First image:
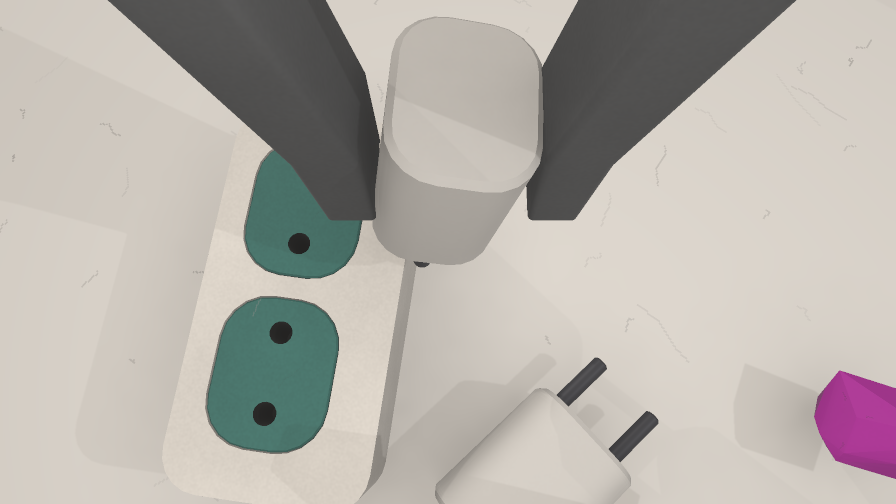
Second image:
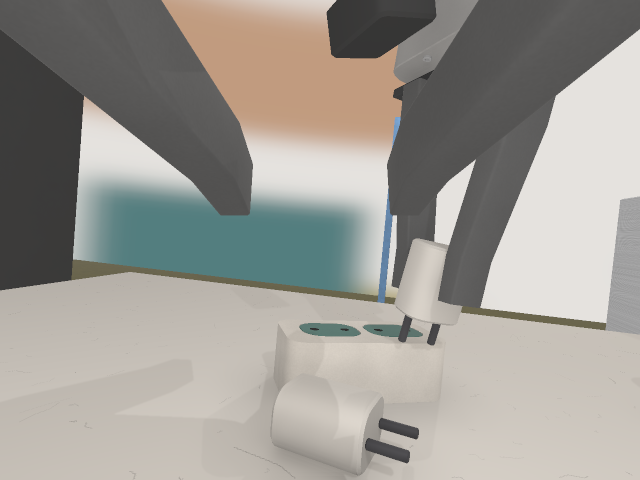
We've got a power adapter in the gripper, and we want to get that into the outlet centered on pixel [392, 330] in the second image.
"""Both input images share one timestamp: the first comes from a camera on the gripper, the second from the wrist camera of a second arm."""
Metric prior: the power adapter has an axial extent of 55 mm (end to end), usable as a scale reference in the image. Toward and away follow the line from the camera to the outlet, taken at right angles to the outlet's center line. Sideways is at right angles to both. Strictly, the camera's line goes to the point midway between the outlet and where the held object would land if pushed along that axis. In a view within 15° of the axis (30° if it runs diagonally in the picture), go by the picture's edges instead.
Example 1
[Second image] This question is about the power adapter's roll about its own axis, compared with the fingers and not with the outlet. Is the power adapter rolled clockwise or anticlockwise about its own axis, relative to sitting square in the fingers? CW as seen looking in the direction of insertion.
clockwise
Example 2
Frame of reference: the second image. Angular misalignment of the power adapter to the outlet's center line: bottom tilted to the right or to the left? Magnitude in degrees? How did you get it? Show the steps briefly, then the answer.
Bottom at (416, 342)
50 mm back along its center line: (442, 256)
If it were straight, that would be at (425, 252)
The difference has a component of 17.4 px to the right
At about 1.93 px/mm, that's 17.4 / 1.93 = 9.0 mm
Its rear end leans asin(9.0 / 50) = 10° that way, so its bottom points to the left
=> left, 10 degrees
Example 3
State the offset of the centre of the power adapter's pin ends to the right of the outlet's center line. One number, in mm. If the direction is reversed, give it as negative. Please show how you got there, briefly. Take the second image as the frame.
Bottom at (416, 342), outlet at (392, 330)
Gap along the axis ≈ 1.5 mm
Pushed straight in, it lands at (415, 345)
Its miss has a component of 24.8 px to the right
Scale that way ≈ 1.75 px/mm
Offset = 24.8 / 1.75 = 14.2 mm
=> +14.2
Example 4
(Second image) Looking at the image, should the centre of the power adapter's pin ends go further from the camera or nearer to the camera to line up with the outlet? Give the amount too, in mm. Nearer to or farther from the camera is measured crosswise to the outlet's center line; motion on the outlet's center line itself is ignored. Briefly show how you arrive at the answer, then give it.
The second image: bottom at (416, 342), outlet at (392, 330)
The first image: bottom at (424, 223), outlet at (306, 207)
Let g be the gap along the axis, d the offset away from the second image's camera, and s the offset to the right in the second image
s ≈ 14.2 mm
In the second image it looks -4.9 mm out along the axis: 0.97 g + 0.24 d - 0.01 s = -4.9
In the first image it looks -19.5 mm out along the axis: 0.38 g + 0.89 d + 0.25 s = -19.5
Solving: g = 1.7 mm, d = -26.6 mm
=> further, 26.6 mm
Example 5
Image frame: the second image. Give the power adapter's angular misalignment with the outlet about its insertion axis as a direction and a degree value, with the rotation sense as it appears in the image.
anticlockwise 4 deg
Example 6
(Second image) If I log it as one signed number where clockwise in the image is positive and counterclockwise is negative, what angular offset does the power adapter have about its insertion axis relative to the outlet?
-4°
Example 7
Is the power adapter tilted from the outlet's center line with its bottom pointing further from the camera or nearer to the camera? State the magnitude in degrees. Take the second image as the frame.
further, 4 degrees
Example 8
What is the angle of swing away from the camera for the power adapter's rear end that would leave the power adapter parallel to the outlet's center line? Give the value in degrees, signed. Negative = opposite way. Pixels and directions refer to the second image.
+4
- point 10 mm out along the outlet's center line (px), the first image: (296, 193)
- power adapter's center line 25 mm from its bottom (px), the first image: (440, 178)
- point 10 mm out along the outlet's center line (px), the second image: (393, 314)
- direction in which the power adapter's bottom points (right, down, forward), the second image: [-0.24, 0.96, 0.15]
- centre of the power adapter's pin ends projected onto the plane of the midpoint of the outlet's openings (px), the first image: (425, 225)
